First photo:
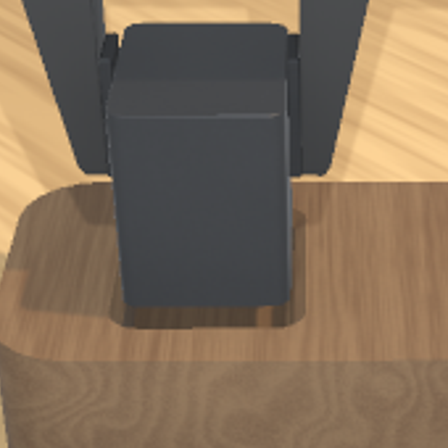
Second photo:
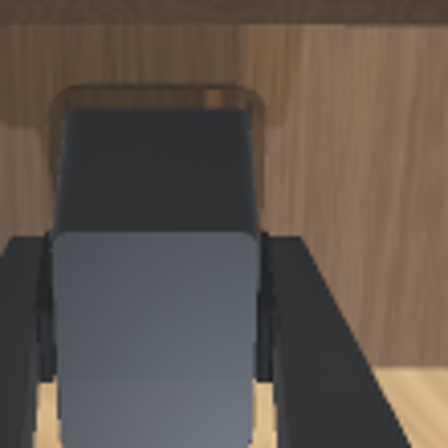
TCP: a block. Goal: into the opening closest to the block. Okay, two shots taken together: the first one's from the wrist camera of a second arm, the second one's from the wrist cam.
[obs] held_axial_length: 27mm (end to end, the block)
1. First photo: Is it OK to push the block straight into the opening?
Yes. It's lined up and straight, so guide it straight in.
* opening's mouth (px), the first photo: [212, 263]
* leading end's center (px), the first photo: [211, 251]
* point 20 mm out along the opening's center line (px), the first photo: [205, 129]
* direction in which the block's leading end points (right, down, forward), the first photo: [-0.02, 0.80, 0.60]
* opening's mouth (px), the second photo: [157, 207]
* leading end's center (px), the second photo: [157, 216]
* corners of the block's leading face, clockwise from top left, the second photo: [63, 106], [251, 106], [244, 317], [70, 317]
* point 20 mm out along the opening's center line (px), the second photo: [157, 303]
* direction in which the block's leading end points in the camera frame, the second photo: [0.00, -0.57, 0.82]
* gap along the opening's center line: 1.9 mm
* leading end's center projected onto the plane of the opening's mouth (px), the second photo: [157, 207]
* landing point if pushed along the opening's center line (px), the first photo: [212, 263]
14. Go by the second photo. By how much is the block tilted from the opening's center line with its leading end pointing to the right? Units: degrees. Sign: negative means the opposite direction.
0
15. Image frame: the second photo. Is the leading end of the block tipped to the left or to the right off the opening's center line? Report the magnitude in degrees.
0 deg
